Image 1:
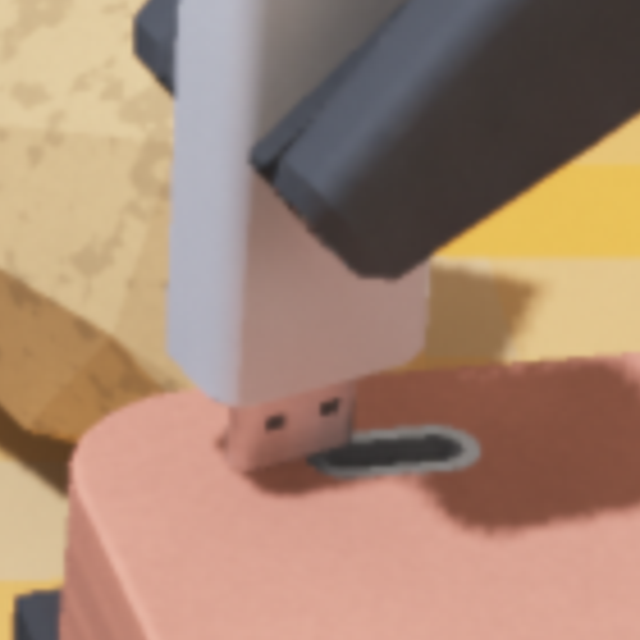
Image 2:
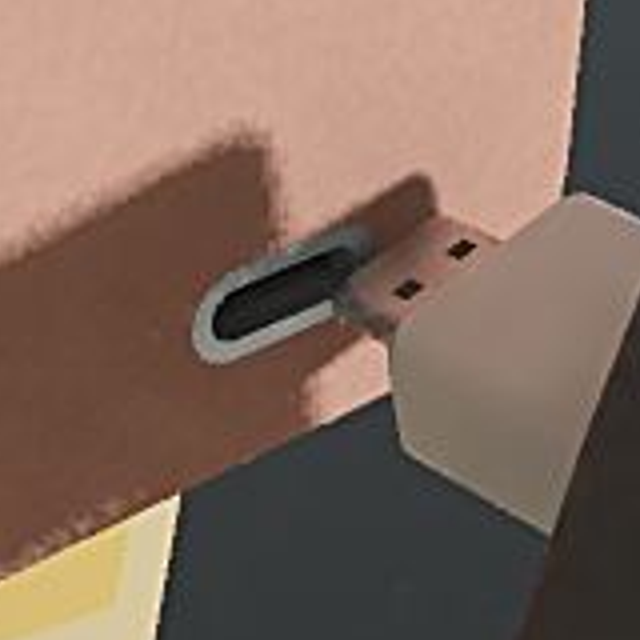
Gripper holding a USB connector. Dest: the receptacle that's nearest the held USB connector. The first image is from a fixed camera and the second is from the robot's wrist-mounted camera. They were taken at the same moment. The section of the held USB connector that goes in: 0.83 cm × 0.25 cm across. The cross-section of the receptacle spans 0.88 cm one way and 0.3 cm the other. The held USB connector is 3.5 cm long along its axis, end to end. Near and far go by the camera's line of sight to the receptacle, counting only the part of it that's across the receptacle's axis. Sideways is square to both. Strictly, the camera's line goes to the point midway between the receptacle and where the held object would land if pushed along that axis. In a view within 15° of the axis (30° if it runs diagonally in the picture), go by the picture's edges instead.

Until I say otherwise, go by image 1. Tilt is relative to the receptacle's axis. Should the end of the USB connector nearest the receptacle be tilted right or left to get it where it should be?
left
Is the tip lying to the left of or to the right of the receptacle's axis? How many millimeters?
6.0 mm left
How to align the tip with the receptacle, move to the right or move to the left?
Right
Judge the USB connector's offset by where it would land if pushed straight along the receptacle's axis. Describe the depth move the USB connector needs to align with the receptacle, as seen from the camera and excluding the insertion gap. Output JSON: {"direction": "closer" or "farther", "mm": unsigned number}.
{"direction": "farther", "mm": 1.5}
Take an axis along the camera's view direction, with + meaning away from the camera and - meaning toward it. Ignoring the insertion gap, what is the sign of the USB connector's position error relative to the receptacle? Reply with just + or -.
-
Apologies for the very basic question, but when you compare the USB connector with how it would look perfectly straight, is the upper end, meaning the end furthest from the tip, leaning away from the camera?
No
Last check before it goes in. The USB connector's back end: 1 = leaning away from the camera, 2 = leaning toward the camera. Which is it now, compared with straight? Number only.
2
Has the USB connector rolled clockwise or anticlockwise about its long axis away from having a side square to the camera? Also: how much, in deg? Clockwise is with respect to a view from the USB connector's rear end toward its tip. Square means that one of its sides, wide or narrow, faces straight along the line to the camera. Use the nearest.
31° anticlockwise
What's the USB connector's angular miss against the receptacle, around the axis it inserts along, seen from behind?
13 degrees counterclockwise
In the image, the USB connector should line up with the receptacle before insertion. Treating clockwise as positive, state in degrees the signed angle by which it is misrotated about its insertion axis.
-13°
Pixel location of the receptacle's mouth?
(391, 452)
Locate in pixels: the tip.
(289, 449)
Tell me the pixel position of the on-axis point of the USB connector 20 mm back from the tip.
(305, 165)
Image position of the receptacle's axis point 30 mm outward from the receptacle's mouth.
(440, 3)
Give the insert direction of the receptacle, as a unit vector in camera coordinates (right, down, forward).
[-0.02, 0.84, 0.54]
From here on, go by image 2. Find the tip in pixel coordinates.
(390, 264)
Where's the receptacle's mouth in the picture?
(286, 292)
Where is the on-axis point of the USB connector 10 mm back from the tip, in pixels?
(538, 340)
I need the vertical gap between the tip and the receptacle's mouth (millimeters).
0.4
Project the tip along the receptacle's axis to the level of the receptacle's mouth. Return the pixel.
(385, 261)
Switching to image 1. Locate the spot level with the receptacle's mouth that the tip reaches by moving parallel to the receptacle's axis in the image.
(289, 455)
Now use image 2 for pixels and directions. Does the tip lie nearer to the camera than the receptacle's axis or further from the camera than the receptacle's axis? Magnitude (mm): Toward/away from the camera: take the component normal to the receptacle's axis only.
4.9 mm further
